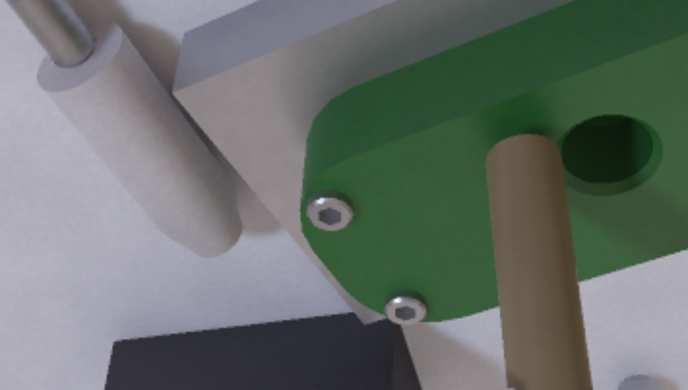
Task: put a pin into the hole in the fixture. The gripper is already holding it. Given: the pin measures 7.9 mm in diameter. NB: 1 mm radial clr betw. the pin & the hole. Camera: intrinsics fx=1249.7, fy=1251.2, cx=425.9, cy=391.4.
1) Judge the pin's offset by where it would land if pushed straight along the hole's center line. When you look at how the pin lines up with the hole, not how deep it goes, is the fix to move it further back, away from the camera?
Yes
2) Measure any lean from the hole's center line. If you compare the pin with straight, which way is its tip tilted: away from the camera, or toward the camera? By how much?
Toward the camera, 7 degrees
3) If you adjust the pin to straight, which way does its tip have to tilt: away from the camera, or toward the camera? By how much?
Away from the camera, 7 degrees
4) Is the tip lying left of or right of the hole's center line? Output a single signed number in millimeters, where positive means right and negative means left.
-8.8
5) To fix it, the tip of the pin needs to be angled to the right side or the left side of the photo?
It needs to be angled to the right side.
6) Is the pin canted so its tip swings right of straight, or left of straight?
Left
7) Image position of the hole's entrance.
(607, 156)
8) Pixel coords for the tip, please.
(522, 157)
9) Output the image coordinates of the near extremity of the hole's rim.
(605, 121)
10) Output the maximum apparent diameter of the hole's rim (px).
93 px
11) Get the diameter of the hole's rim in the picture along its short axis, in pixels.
68 px
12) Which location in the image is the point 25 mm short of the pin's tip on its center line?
(546, 362)
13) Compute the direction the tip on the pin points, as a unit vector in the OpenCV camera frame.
[-0.05, -0.87, 0.50]
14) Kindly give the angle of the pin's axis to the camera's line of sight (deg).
50 deg
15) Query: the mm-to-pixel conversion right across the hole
9.5
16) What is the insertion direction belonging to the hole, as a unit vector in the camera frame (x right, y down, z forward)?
[0.01, -0.81, 0.59]
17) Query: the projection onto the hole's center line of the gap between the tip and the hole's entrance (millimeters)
2.4 mm
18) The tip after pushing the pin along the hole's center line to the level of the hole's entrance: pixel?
(522, 141)
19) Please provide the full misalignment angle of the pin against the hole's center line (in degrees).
7 deg
